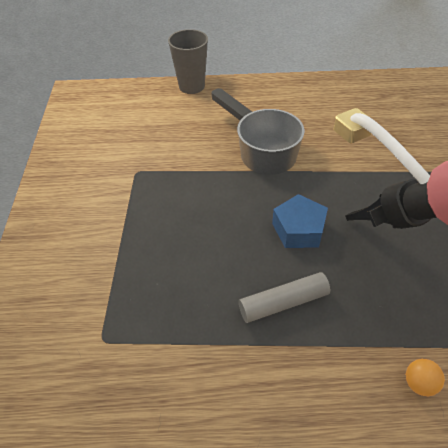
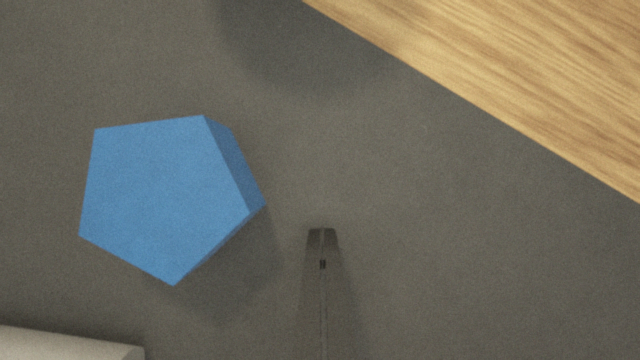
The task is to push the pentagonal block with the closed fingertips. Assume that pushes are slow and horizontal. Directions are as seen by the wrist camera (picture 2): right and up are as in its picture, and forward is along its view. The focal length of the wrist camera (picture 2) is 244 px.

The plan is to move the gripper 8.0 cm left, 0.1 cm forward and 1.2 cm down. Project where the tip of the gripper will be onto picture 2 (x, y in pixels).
(181, 252)

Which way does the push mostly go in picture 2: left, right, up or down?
left

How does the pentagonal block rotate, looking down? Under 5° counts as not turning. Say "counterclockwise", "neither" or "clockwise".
clockwise

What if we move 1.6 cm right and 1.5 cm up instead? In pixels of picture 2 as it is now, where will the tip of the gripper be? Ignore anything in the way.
(350, 205)

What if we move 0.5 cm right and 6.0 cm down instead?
(330, 337)
